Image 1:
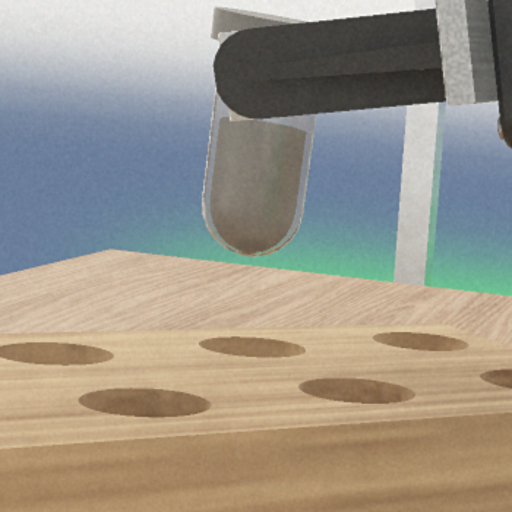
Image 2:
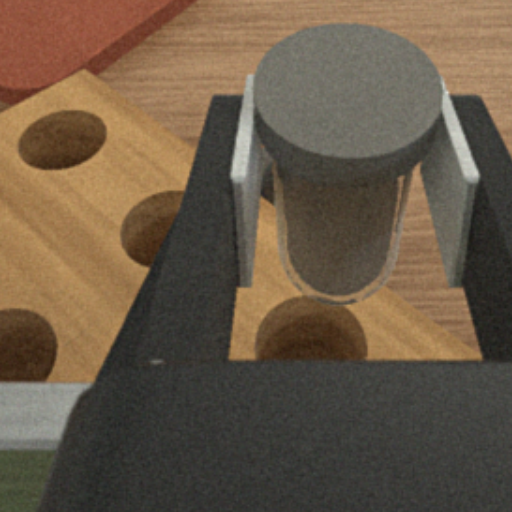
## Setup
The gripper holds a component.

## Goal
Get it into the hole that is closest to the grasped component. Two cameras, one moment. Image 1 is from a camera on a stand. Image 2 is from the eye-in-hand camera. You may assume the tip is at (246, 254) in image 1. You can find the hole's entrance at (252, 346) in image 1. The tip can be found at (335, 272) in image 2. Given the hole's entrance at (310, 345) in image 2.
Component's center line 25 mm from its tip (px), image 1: (260, 150)
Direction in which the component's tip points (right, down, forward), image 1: [-0.18, 0.95, 0.26]
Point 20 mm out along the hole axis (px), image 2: (314, 295)
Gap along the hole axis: 21 mm
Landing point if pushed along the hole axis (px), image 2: (330, 326)
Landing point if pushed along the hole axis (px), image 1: (242, 341)
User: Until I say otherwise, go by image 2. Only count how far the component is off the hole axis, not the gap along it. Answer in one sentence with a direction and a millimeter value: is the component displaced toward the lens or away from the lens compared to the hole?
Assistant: It is displaced 5 mm away from the lens.
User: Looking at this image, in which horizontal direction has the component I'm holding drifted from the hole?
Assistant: To the right.
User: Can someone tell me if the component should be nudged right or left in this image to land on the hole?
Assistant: It should be nudged left.
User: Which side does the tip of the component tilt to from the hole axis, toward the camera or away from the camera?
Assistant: Away
